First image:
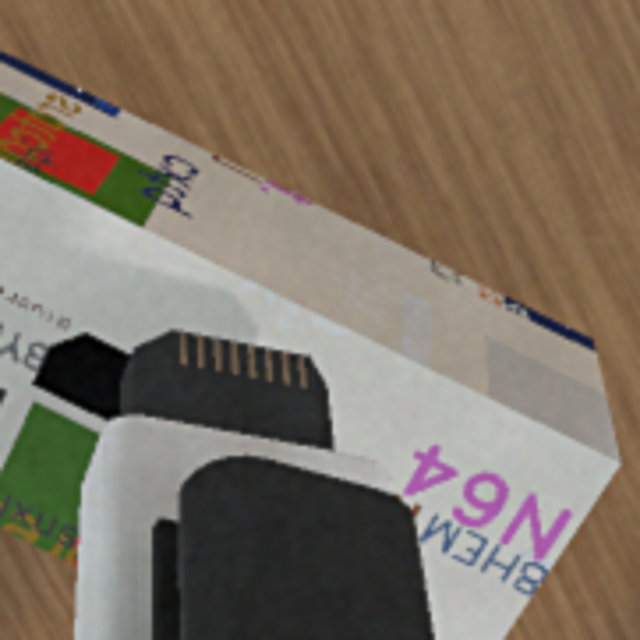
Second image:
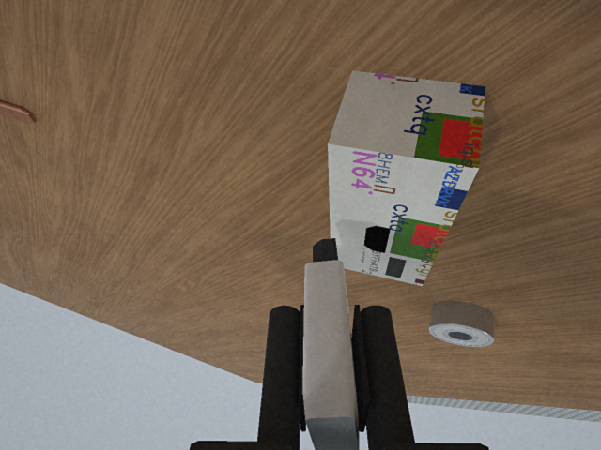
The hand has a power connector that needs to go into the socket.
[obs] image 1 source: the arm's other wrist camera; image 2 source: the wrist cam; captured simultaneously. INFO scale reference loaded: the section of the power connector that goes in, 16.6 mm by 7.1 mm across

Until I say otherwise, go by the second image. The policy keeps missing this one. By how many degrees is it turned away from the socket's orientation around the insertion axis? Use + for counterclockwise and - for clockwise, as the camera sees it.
7°
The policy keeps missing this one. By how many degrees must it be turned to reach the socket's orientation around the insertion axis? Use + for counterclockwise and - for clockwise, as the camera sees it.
-7°
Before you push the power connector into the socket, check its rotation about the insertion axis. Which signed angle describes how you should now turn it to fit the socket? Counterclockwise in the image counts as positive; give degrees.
-7°
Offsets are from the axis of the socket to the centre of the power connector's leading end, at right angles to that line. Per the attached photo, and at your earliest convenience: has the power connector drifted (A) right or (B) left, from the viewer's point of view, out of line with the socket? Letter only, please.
B
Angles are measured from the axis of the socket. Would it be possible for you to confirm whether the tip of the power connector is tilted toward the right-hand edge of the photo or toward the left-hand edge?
It is tilted toward the left-hand edge.
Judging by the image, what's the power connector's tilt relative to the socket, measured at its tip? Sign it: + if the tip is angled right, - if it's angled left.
-14°
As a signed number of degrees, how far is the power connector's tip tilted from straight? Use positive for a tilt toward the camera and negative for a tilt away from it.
-20°
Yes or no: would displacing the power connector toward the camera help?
No
